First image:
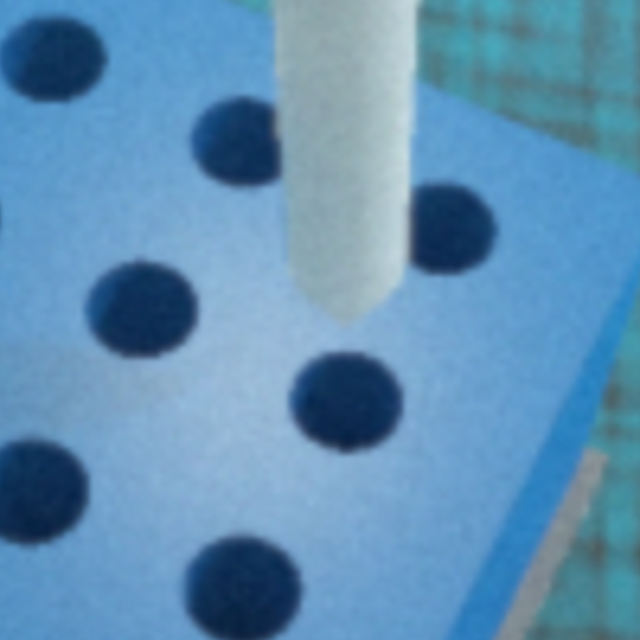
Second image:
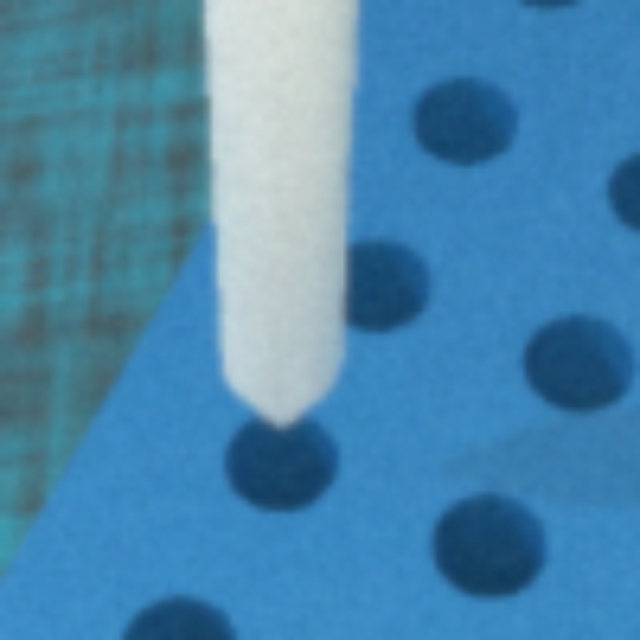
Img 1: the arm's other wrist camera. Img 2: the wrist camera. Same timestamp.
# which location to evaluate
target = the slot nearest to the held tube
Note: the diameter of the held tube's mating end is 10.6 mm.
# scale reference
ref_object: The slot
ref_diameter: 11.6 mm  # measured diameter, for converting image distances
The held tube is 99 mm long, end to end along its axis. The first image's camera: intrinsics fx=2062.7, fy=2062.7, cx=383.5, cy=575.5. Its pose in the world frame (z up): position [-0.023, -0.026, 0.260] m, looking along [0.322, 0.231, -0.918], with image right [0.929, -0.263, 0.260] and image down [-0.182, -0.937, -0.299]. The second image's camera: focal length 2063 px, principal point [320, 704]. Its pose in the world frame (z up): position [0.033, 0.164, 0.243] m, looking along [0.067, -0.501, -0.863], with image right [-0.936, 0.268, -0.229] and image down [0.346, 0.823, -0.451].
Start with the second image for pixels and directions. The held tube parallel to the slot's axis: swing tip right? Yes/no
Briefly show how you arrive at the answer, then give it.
Tip at [281, 413]
50 mm back along its center line: [281, 52]
If it were straight, that would be at [249, 60]
The difference has a component of 33.0 px right
At about 13.94 px/mm, that's 33.0 / 13.94 = 2.4 mm
Its back end leans asin(2.4 / 50) = 3° that way, so its tip points left
Final answer: yes
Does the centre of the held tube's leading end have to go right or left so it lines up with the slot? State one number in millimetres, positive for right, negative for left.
-0.5
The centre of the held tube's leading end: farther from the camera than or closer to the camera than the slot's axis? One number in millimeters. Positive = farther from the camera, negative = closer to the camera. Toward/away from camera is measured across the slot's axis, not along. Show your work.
The second image: tip at [281, 413], slot at [281, 461]
The first image: tip at [345, 313], slot at [346, 401]
Let g be the gap along the axis, d the offset away from the second image's camera, and s the offset to the right in the second image
s ≈ 0.5 mm
In the second image it looks 4.4 mm out along the axis: 0.48 g + 0.88 d = 4.4
In the first image it looks 8.1 mm out along the axis: 0.48 g - 0.87 d - 0.15 s = 8.1
Solving: g = 13.1 mm, d = -2.2 mm
Final answer: -2.2
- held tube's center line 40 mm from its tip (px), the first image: [345, 46]
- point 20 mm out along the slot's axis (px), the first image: [356, 295]
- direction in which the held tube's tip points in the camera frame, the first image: [-0.02, 0.39, 0.92]
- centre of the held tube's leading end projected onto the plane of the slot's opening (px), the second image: [288, 480]
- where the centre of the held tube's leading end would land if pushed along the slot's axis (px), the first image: [339, 382]
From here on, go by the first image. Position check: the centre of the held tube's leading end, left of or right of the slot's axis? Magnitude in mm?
left, 0.8 mm
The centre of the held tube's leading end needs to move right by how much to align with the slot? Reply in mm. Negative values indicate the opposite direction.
0.8
